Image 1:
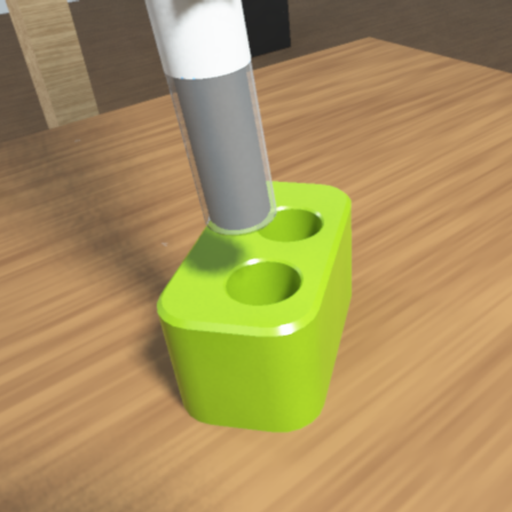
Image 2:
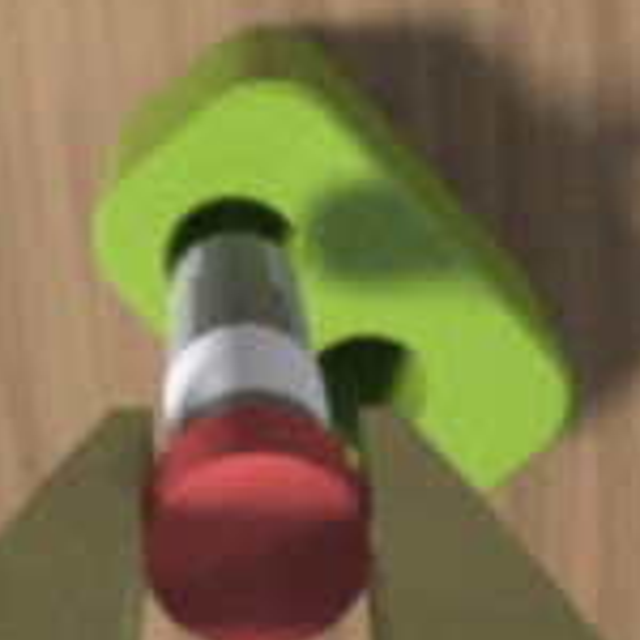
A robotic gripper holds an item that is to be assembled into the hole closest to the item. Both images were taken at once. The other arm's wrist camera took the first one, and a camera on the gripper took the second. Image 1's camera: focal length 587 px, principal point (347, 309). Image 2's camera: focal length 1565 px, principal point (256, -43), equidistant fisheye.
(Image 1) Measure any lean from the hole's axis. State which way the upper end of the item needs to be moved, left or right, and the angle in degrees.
Right, 4 degrees
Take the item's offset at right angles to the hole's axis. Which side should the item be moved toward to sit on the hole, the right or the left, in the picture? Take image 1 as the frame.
right
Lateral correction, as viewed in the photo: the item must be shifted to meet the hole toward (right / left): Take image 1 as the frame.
Right
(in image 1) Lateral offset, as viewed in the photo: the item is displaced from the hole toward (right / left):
Left
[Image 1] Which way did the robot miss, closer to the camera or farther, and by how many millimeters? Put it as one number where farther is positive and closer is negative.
-1.4 mm
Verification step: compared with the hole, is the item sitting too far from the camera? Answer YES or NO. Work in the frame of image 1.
NO
